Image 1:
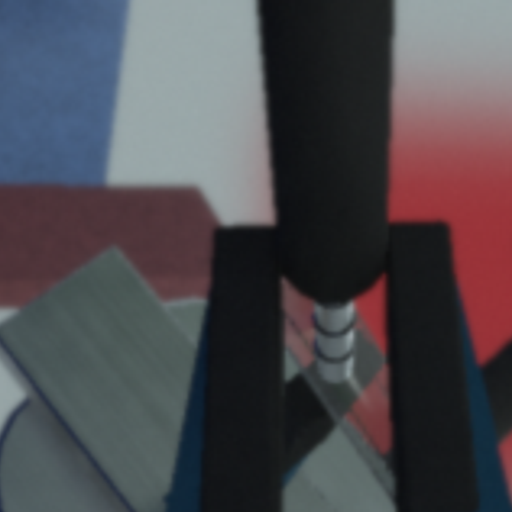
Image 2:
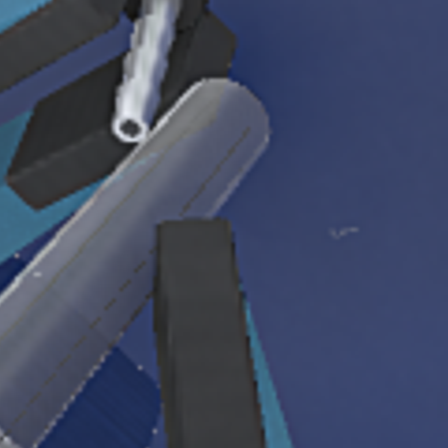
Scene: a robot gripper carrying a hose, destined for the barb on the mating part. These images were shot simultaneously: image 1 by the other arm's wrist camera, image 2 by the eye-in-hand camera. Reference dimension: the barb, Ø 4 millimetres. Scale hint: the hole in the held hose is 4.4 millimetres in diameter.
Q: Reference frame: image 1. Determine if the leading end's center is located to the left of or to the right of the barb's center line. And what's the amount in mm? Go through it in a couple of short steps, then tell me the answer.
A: Leading end at (299, 295), barb at (335, 367)
Gap along the axis ≈ 1.4 mm
Pushed straight on, it lands at (298, 288)
Its miss has a component of 33.1 px to the left
Scale that way ≈ 10.25 px/mm
Offset = 33.1 / 10.25 = 3.2 mm
Answer: Left, 3.2 mm

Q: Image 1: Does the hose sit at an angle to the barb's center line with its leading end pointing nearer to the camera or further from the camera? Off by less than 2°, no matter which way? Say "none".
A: Further

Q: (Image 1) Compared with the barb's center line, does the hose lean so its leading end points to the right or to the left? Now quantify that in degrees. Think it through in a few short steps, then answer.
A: Leading end at (299, 295)
30 mm back along its center line: (388, 432)
If it were straight, that would be at (307, 421)
The difference has a component of 80.1 px to the right
At about 8.67 px/mm, that's 80.1 / 8.67 = 9.2 mm
Its rear end leans asin(9.2 / 30) = 18° that way, so its leading end points to the left
Answer: Left, 18°

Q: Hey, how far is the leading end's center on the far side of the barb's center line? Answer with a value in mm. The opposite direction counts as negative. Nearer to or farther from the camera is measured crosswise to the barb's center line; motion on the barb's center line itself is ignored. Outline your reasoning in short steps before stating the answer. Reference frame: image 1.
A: Image 1: leading end at (299, 295), barb at (335, 367)
Image 2: leading end at (225, 120), barb at (130, 128)
Let g be the gap along the axis, d the offset away from image 1's camera, and s the offset to the right in image 1
s ≈ -3.2 mm
In image 1 it looks -7.1 mm out along the axis: 0.44 g - 0.9 d - 0.02 s = -7.1
In image 2 it looks -2.7 mm out along the axis: 0.65 g - 0.59 d - 0.48 s = -2.7
Solving: g = 1.3 mm, d = 8.6 mm
Answer: 8.6

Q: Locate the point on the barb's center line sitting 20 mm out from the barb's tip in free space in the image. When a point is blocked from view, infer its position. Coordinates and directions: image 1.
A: (337, 452)

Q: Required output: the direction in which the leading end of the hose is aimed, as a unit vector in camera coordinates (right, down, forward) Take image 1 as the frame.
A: [-0.34, -0.67, -0.66]

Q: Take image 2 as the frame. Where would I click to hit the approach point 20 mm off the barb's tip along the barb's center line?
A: (92, 284)

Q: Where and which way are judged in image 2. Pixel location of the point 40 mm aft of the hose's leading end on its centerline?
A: (15, 371)

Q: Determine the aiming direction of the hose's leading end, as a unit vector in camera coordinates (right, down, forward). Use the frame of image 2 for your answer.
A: [0.45, -0.35, 0.82]

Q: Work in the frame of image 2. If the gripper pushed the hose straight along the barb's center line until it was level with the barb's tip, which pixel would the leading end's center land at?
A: (227, 110)

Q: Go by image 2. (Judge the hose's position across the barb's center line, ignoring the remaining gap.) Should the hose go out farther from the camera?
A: Yes
